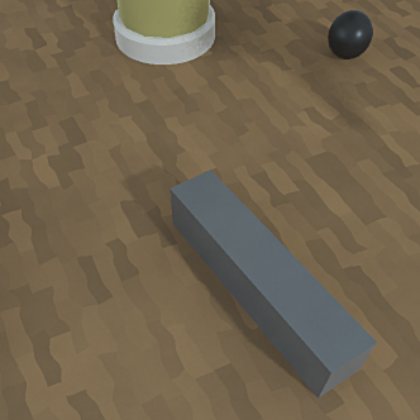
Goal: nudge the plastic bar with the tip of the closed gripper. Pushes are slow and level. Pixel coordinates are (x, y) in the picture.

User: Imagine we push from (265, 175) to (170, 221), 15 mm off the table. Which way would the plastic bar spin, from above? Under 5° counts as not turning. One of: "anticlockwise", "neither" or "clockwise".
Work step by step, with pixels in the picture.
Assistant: In the picture, it goes mostly left.
The center of mass is at (259, 274).
The push's line passes above the center of mass.
Pushing left, above the center of mass, turns it counterclockwise.
Answer: anticlockwise
